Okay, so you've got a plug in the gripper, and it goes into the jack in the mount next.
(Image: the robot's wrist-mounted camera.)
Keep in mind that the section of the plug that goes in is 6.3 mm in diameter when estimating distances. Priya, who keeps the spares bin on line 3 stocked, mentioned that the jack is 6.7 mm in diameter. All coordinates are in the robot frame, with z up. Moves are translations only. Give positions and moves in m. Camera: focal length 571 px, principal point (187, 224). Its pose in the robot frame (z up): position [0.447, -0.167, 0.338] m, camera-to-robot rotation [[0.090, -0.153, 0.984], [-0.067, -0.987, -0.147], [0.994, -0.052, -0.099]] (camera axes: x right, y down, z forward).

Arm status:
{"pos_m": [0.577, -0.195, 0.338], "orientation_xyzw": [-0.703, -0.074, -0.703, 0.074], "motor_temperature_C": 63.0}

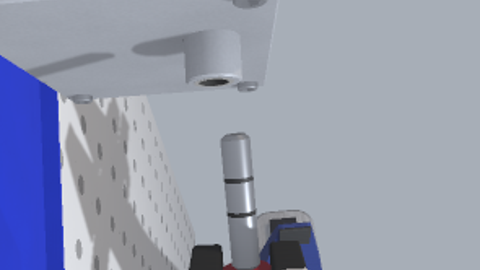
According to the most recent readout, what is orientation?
[-0.703, -0.074, -0.703, 0.074]
